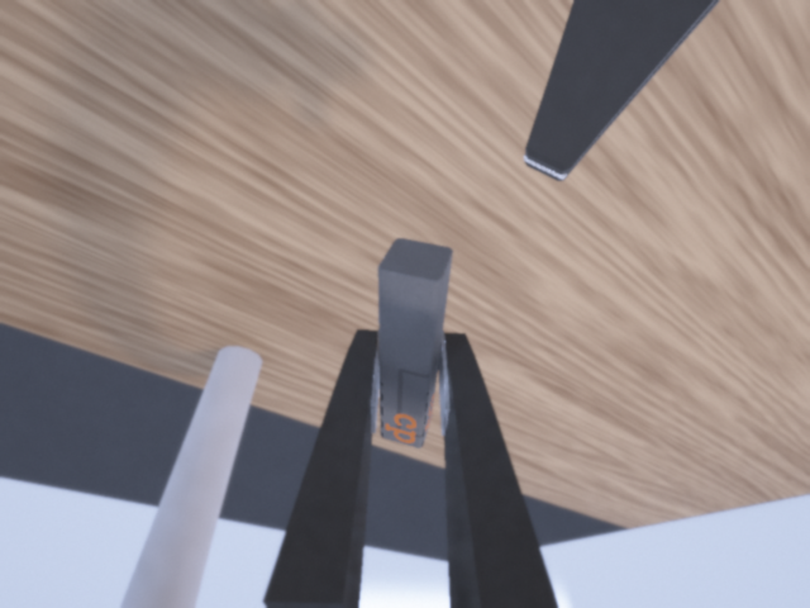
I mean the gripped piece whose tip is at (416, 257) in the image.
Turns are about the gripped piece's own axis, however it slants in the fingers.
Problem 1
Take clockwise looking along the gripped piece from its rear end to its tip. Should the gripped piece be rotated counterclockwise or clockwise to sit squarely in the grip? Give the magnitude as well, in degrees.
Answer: Clockwise, 16 degrees
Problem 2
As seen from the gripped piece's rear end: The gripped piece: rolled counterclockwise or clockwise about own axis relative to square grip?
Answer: Counterclockwise
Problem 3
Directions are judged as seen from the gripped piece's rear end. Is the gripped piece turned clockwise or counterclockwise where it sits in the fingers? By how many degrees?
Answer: Counterclockwise, 16 degrees
